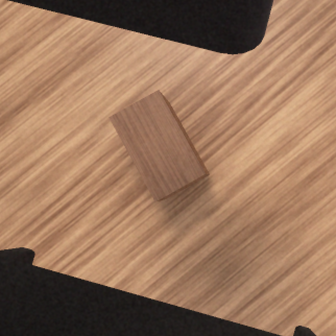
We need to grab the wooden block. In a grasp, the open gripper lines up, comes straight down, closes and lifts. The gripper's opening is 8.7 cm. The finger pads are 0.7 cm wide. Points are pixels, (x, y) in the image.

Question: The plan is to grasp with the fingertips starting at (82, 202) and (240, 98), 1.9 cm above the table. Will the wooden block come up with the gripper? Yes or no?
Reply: Yes
